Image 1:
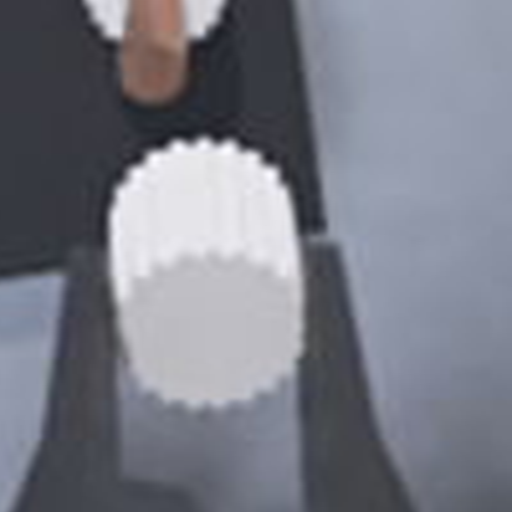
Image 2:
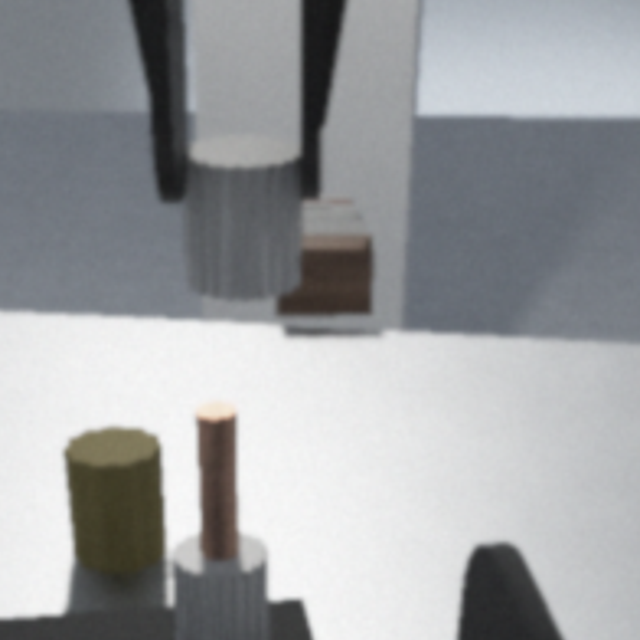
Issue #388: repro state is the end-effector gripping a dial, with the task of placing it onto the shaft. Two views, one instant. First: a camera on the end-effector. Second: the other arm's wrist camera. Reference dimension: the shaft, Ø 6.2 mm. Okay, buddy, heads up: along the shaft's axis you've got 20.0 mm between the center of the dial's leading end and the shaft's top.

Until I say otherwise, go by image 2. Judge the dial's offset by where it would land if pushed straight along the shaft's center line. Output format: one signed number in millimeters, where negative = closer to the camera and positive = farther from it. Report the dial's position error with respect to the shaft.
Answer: -5.2
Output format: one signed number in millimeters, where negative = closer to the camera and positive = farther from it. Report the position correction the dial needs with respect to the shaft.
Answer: 5.2
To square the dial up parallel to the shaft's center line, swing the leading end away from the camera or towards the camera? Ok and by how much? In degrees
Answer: towards, 3 degrees
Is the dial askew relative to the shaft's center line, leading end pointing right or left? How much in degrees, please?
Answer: left, 1 degree
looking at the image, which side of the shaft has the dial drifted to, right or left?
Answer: right
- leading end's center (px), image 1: [201, 218]
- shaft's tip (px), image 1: [151, 72]
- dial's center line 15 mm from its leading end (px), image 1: [208, 320]
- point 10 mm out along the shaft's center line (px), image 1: [149, 116]
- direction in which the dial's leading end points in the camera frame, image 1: [-0.04, -0.59, 0.80]
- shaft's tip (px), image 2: [215, 409]
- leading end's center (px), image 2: [242, 280]
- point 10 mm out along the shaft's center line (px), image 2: [214, 341]
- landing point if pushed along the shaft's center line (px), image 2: [245, 423]
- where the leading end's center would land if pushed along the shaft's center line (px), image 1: [199, 118]
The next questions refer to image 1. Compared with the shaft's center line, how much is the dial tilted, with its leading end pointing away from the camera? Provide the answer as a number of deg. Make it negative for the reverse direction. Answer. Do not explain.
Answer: -3
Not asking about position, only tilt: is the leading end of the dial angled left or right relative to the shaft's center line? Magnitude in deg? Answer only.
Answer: left, 2 degrees
